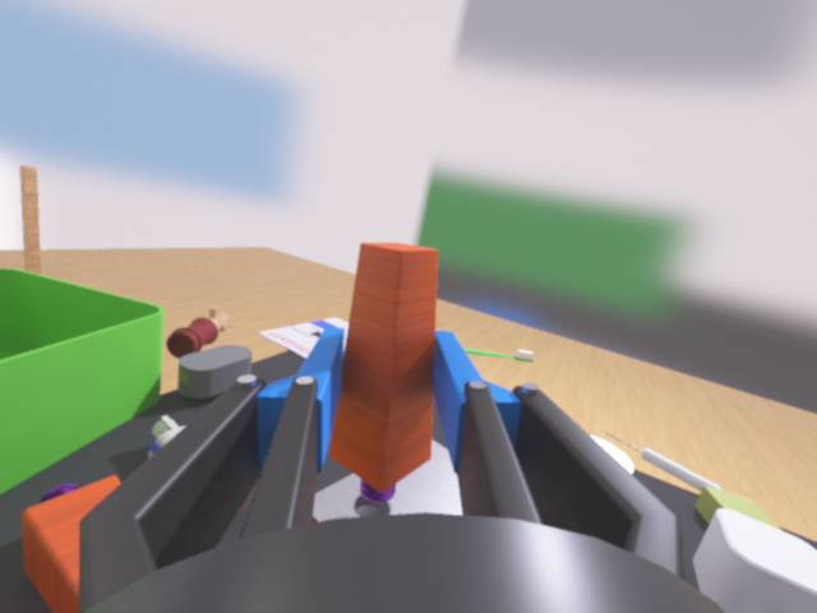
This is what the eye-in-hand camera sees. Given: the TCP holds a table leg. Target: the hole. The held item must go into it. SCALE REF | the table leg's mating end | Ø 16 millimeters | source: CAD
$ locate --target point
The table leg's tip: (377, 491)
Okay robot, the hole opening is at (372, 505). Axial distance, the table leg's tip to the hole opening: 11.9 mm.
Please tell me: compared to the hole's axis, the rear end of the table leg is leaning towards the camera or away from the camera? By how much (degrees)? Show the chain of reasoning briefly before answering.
Tip at (377, 491)
50 mm back along its center line: (386, 386)
If it were straight, that would be at (399, 389)
The difference has a component of 0.1 px away from the camera
At about 1.12 px/mm, that's 0.1 / 1.12 = 0.1 mm
Its rear end leans asin(0.1 / 50) = 0° that way
Answer: 0 deg
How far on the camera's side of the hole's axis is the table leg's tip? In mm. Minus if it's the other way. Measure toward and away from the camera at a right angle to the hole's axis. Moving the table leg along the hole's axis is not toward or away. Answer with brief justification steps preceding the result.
Tip at (377, 491), hole at (372, 505)
Gap along the axis ≈ 11.9 mm
Pushed straight in, it lands at (372, 513)
Its miss has a component of 7.3 px towards the camera
Scale that way ≈ 1.68 px/mm
Offset = 7.3 / 1.68 = 4.3 mm
Answer: +4.3
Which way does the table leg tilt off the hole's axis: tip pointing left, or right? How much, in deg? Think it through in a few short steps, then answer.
Tip at (377, 491)
50 mm back along its center line: (386, 386)
If it were straight, that would be at (399, 389)
The difference has a component of 12.7 px left
At about 2.46 px/mm, that's 12.7 / 2.46 = 5.2 mm
Its rear end leans asin(5.2 / 50) = 6° that way, so its tip points right
Answer: Right, 6 deg
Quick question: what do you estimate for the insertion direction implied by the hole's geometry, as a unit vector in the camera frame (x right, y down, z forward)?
[-0.20, 0.95, 0.25]
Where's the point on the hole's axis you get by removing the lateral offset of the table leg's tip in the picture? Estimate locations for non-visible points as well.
(376, 483)
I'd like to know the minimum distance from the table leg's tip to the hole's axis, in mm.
4.4 mm
